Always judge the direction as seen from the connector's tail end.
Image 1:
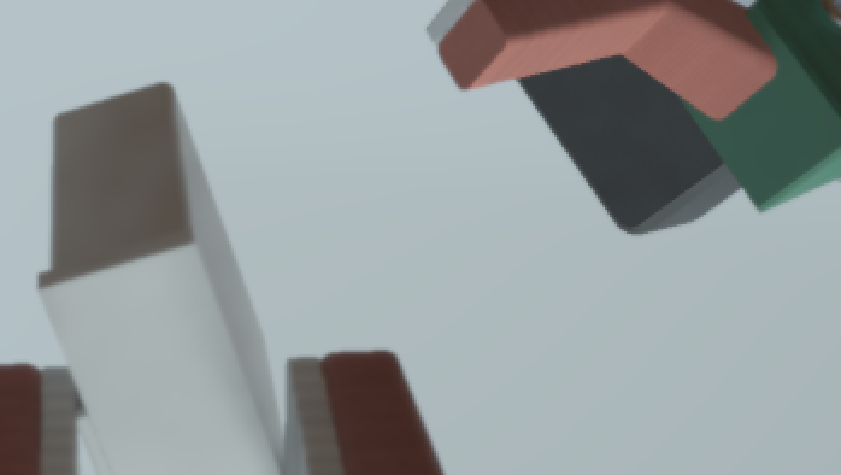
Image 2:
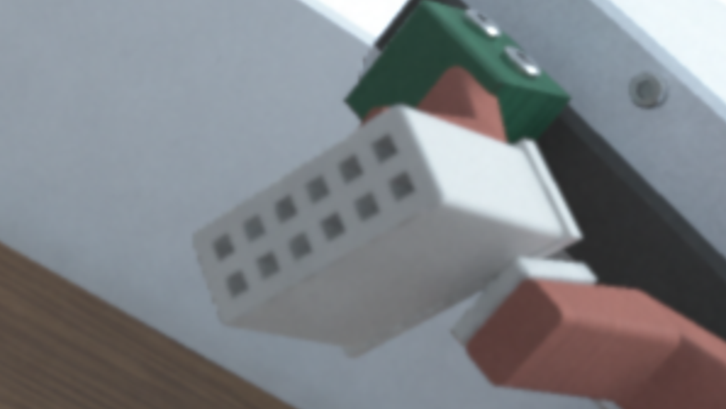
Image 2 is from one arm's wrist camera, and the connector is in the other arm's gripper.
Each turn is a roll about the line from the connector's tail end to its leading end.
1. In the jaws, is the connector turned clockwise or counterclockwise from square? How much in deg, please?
Counterclockwise, 17°

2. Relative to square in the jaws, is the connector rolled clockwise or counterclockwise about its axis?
Counterclockwise
